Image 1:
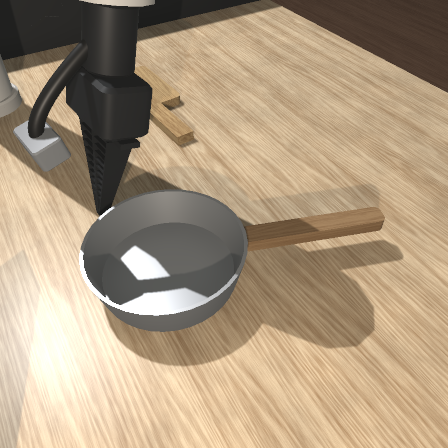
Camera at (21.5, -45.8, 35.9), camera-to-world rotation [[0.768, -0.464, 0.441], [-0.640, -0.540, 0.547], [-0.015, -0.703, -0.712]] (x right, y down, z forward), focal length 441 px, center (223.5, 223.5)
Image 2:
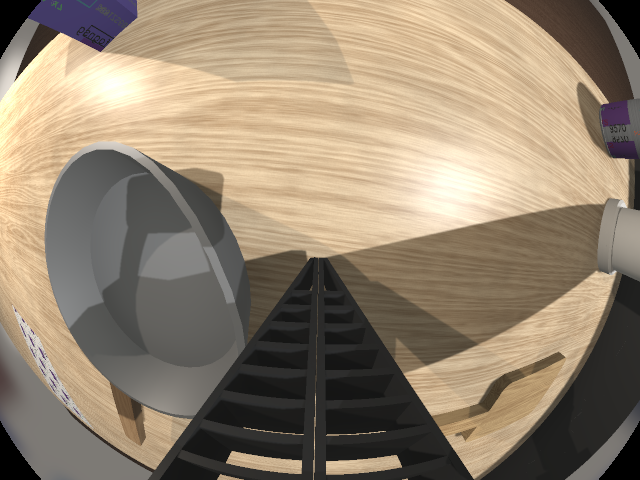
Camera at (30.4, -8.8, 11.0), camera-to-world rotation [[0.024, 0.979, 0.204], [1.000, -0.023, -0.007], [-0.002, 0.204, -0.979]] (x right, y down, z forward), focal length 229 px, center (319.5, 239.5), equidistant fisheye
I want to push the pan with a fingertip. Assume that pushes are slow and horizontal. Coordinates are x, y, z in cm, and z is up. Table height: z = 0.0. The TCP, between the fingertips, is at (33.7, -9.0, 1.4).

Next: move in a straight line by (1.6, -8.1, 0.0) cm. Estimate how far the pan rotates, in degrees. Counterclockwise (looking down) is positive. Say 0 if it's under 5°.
0
